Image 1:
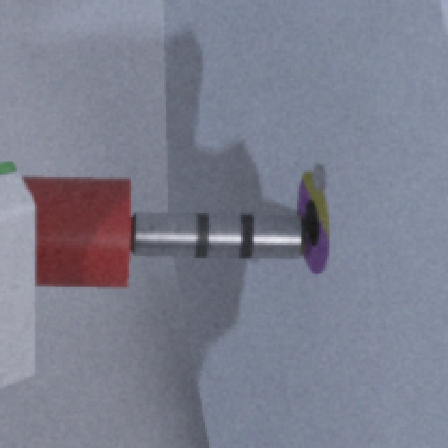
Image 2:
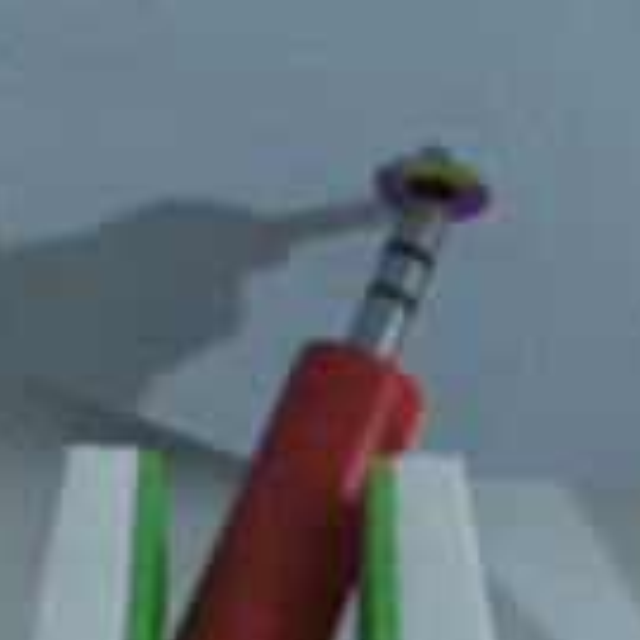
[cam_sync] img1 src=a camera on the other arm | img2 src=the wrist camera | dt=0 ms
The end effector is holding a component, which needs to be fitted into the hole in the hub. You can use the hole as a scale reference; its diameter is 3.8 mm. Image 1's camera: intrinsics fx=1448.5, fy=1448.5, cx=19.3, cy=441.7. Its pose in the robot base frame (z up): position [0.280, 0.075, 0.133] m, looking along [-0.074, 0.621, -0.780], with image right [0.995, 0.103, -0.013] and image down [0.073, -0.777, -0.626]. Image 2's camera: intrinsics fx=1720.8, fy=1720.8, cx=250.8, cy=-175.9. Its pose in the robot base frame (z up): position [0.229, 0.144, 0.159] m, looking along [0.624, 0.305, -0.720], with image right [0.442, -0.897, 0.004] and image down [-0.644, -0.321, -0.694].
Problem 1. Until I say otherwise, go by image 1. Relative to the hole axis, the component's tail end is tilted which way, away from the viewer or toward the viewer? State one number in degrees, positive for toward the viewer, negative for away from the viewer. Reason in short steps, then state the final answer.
If it were straight, the component would be seen about 73° from end-on
It's seen about 82° from end-on
Its tail end leans 82 - 73 = 9° away from the viewer, so its tip points toward the viewer
Answer: -9
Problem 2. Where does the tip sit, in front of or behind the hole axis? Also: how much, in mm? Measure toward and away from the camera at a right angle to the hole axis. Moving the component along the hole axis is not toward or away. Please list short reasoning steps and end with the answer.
Image 1: tip at [304, 237], hole at [313, 222]
Image 2: tip at [428, 206], hole at [431, 189]
Let g be the gap along the axis, d the offset away from image 1's camera, and s the offset downward in image 1
s ≈ 1.1 mm
In image 1 it looks 0.8 mm out along the axis: 0.96 g + 0.29 d = 0.8
In image 2 it looks 0.0 mm across the axis (right is positive): -0.71 d + 0.7 s = 0.0
Solving: g = 0.5 mm, d = 1.1 mm
Answer: 1.1 mm behind
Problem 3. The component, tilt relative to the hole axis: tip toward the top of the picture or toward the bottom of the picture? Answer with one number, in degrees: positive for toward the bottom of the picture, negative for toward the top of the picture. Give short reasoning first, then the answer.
Tip at [304, 237]
20 mm back along its center line: [54, 232]
If it were straight, that would be at [57, 266]
The difference has a component of 34.4 px toward the top of the picture
At about 12.67 px/mm, that's 34.4 / 12.67 = 2.7 mm
Its tail end leans asin(2.7 / 20) = 8° that way, so its tip points toward the bottom of the picture
Answer: 8
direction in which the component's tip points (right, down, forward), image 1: [1.00, 0.03, -0.04]
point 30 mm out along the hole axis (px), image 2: [364, 626]
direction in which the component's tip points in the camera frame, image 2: [0.39, -0.66, 0.64]
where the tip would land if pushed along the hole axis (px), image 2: [429, 200]
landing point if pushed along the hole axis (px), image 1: [310, 236]
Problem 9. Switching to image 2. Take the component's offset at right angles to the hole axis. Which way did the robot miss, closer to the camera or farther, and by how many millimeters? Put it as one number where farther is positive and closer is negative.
+1.5 mm
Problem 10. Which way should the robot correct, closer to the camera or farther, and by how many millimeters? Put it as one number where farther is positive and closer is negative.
-1.5 mm
